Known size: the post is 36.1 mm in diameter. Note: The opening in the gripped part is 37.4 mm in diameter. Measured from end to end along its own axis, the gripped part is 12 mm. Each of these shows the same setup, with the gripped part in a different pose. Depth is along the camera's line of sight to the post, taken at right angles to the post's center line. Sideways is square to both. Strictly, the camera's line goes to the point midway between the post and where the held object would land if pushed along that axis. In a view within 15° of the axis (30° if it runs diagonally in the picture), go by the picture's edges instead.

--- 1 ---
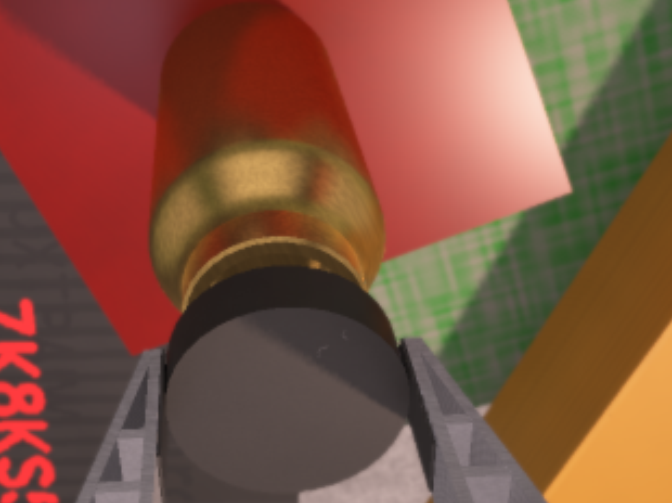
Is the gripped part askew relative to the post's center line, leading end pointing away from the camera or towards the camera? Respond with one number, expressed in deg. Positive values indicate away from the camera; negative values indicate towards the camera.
0
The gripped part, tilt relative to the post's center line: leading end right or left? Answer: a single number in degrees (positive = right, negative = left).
0
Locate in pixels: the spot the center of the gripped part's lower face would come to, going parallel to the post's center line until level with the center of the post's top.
(276, 317)
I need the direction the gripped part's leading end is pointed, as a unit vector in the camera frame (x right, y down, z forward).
[0.01, -0.45, 0.89]

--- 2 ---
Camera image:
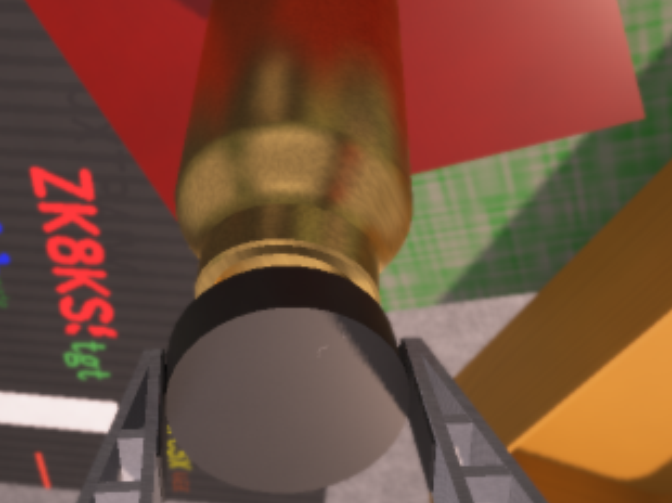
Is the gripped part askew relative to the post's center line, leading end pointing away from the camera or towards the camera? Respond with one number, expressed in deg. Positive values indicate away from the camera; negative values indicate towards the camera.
15
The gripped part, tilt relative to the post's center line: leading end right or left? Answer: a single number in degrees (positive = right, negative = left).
-7
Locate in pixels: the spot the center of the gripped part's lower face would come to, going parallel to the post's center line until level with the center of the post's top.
(285, 289)
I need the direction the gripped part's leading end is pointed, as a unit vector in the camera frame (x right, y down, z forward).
[0.01, -0.45, 0.89]

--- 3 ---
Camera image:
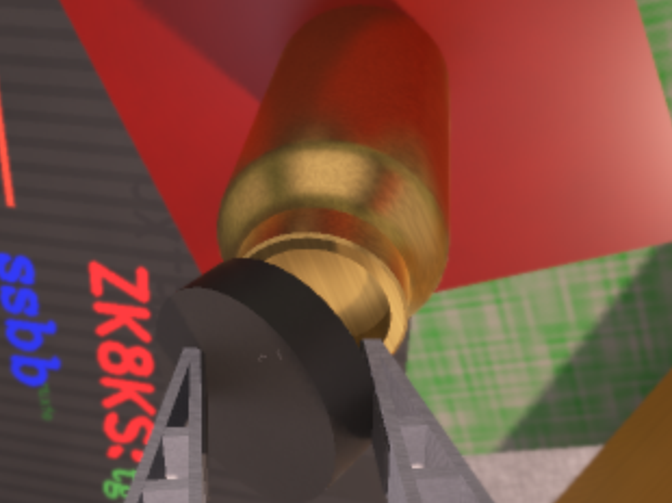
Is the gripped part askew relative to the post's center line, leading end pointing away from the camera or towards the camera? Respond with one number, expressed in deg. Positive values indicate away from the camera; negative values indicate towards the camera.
-6
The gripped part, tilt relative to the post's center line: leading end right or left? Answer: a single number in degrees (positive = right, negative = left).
30
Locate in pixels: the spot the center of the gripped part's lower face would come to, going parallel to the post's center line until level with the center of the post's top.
(297, 294)
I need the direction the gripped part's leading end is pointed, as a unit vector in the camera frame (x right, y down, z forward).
[0.70, -0.35, 0.62]

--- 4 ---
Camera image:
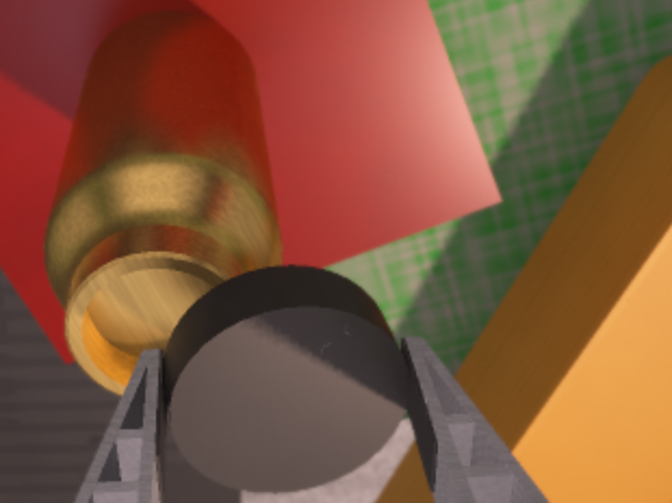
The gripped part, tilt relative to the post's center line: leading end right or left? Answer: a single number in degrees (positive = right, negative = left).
-7
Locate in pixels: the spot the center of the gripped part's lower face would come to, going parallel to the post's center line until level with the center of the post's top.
(273, 326)
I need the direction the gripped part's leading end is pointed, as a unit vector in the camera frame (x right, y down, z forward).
[-0.11, -0.44, 0.89]

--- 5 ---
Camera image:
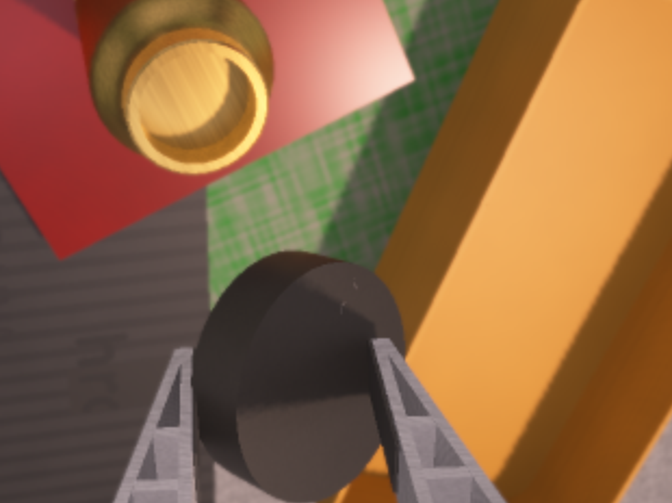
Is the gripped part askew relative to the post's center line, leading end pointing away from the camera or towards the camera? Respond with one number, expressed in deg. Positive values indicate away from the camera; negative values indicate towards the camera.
2
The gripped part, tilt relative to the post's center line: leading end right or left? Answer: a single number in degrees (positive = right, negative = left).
-33
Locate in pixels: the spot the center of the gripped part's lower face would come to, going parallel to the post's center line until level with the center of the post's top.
(204, 179)
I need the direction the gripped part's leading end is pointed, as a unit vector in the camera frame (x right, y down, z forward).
[-0.62, -0.07, 0.78]

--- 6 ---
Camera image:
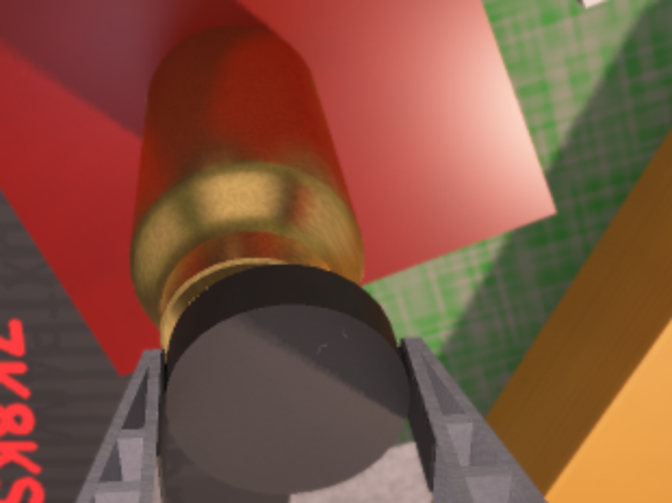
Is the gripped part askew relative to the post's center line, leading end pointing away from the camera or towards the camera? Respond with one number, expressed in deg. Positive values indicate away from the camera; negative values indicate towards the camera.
0
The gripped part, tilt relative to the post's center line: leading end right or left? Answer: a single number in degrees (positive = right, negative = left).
0
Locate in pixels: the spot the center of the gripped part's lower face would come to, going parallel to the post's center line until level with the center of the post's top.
(276, 319)
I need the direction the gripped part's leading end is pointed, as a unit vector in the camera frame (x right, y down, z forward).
[0.01, -0.43, 0.90]

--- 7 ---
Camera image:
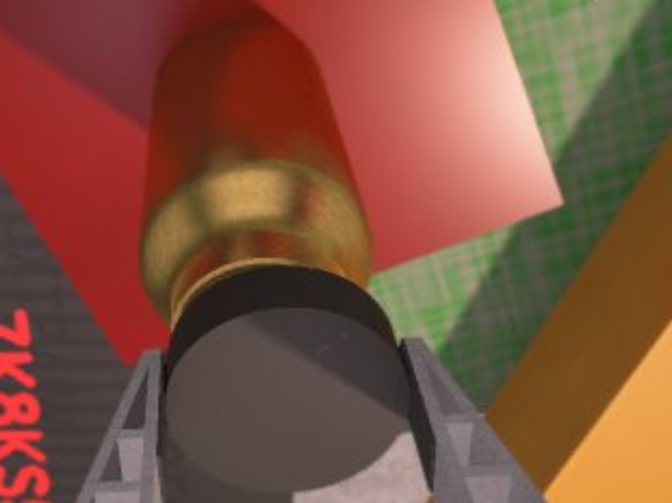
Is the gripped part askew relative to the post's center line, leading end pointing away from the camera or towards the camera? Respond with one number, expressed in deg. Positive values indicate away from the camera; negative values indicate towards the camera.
0
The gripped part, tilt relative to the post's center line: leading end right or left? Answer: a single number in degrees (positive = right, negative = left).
0
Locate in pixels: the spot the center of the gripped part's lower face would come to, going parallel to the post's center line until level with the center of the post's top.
(276, 320)
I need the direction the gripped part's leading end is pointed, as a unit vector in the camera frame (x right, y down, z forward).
[0.01, -0.45, 0.89]

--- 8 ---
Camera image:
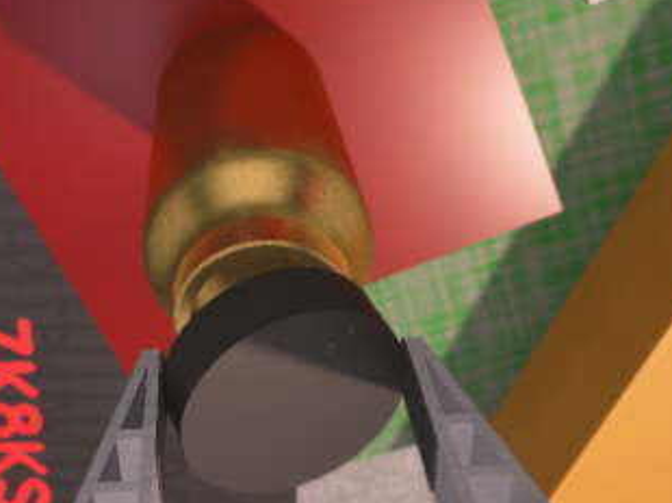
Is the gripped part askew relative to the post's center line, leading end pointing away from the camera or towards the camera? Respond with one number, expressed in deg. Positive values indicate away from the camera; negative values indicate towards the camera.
-8
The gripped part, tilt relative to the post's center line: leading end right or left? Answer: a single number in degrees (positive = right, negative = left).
-16
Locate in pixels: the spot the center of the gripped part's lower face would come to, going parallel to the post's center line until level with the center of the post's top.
(266, 311)
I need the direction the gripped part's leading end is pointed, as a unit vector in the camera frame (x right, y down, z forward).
[-0.29, -0.47, 0.83]
